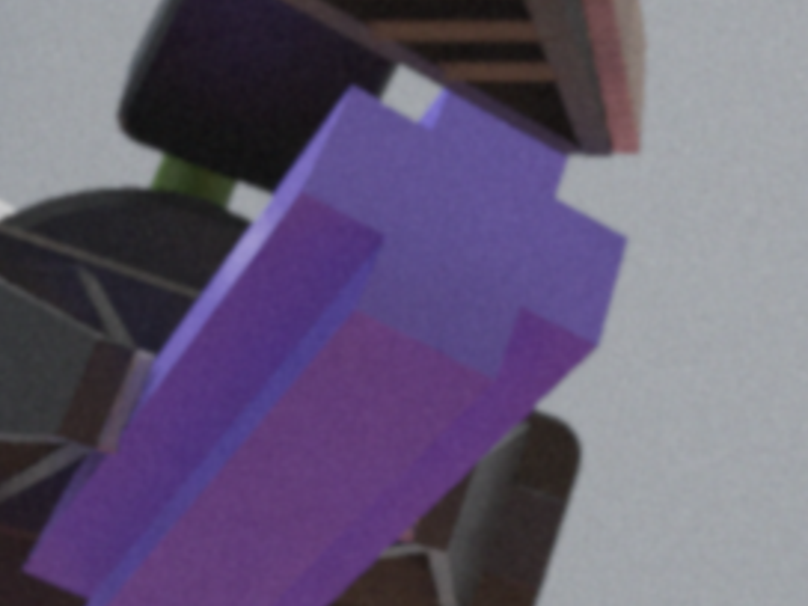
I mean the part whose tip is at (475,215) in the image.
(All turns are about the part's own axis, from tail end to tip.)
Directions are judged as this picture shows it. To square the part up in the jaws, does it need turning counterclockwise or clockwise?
Counterclockwise
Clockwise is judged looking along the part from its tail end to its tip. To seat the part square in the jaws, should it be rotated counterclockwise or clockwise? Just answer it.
Clockwise
